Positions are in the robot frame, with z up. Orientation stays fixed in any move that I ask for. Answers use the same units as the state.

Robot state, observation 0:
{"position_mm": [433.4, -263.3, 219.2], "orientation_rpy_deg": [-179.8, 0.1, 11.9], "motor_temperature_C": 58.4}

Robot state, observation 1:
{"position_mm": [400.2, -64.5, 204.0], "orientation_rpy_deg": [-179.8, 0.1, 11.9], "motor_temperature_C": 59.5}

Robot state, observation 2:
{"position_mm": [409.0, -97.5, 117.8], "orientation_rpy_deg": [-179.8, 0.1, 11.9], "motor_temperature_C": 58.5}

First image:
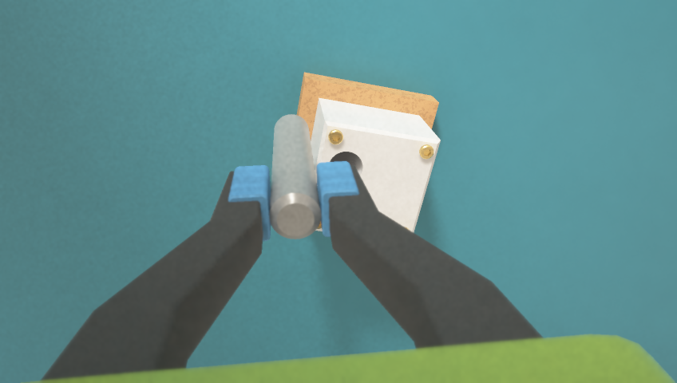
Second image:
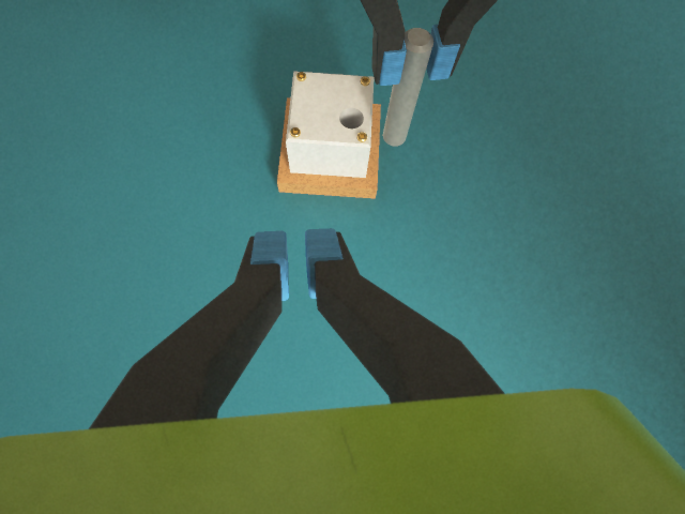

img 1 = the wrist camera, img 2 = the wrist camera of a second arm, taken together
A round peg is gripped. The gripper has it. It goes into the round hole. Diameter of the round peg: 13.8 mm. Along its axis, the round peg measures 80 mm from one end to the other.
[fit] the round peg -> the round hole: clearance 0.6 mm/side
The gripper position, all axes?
[409.0, -97.5, 117.8]
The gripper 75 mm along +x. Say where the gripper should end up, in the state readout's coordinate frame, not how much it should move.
[484.0, -97.5, 117.8]
